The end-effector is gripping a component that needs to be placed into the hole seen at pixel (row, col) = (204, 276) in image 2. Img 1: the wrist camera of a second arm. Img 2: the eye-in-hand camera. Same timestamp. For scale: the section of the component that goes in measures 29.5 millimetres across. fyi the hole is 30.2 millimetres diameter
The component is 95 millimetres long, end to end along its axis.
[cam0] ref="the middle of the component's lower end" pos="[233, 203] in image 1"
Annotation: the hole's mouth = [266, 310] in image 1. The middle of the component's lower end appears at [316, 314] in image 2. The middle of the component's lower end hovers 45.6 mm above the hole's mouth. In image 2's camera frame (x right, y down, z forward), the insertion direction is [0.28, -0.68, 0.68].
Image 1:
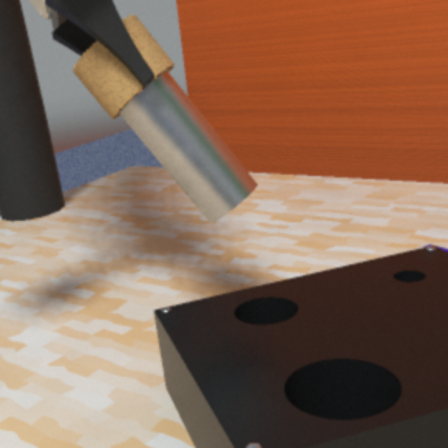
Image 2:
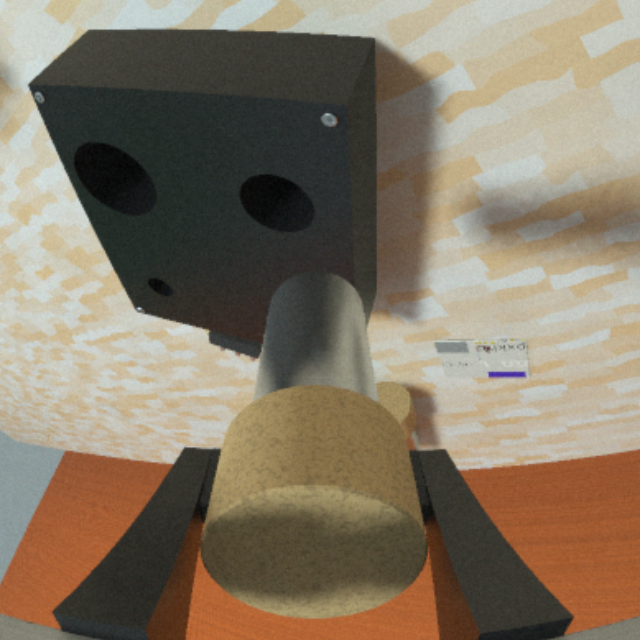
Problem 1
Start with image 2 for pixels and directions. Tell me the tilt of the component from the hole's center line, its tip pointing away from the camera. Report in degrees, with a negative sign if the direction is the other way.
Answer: 33.1
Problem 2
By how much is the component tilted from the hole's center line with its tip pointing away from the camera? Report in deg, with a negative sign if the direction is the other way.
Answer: 33.1
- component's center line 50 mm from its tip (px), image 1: [167, 121]
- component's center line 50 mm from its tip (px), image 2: [315, 410]
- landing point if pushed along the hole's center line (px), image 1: [242, 289]
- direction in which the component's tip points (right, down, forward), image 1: [0.64, 0.75, 0.17]
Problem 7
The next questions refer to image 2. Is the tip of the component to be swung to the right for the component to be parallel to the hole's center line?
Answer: yes
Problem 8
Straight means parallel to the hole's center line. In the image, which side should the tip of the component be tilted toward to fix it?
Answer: Right
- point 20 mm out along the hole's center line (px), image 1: [262, 271]
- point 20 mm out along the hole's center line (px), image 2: [258, 243]
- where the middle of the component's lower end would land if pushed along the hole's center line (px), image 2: [350, 212]
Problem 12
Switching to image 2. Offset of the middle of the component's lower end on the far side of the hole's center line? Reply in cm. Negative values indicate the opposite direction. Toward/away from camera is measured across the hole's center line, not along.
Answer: -1.12
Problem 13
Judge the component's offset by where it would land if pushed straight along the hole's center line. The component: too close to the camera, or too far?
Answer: Too close
